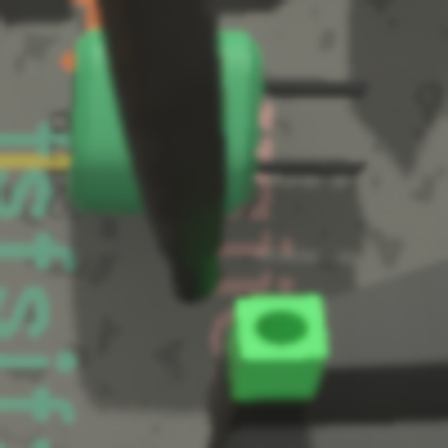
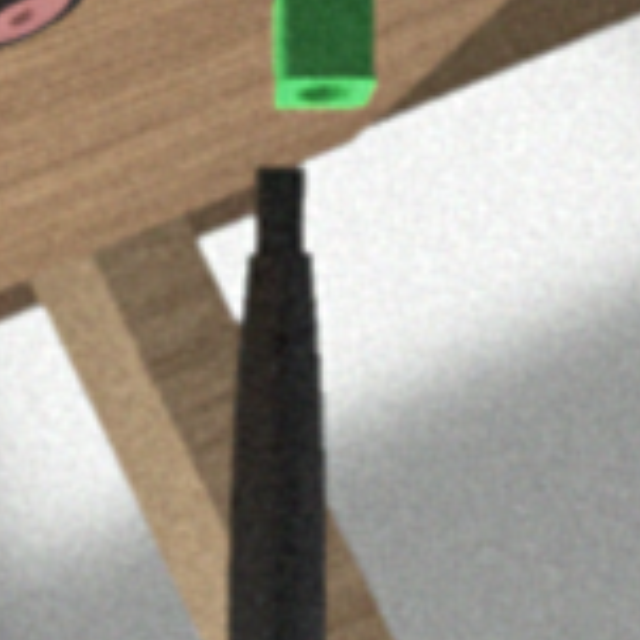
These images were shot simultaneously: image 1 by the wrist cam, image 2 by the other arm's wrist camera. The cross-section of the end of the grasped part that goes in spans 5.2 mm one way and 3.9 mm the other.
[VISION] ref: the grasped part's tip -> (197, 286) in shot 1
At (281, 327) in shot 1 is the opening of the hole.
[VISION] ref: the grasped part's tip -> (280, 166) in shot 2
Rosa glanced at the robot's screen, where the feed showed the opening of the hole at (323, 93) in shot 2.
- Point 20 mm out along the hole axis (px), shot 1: (312, 210)
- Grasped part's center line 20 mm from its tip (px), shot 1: (179, 165)
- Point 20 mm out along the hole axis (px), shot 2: (328, 354)
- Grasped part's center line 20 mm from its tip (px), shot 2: (279, 410)
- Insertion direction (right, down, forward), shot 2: [0.00, -1.00, 0.08]
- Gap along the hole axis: 3.8 mm
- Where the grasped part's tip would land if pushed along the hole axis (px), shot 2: (280, 120)
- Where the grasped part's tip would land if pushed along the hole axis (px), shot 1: (193, 307)
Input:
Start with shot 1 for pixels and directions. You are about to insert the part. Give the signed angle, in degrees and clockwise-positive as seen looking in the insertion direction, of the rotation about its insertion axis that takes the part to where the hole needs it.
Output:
+28°
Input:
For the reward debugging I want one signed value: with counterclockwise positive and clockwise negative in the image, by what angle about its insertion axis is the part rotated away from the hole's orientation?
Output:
28°
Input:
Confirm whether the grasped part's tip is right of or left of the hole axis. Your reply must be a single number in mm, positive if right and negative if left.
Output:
-8.9
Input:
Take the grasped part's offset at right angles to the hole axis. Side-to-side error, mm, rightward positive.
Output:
-8.9 mm
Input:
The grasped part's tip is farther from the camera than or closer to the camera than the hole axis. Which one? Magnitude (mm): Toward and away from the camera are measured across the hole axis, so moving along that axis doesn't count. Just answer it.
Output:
0.5 mm farther
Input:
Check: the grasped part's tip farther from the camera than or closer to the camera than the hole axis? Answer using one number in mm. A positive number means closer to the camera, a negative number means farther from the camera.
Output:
-0.5
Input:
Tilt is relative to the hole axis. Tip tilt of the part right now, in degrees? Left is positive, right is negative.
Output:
-10°
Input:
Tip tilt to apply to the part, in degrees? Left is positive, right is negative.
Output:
+10°
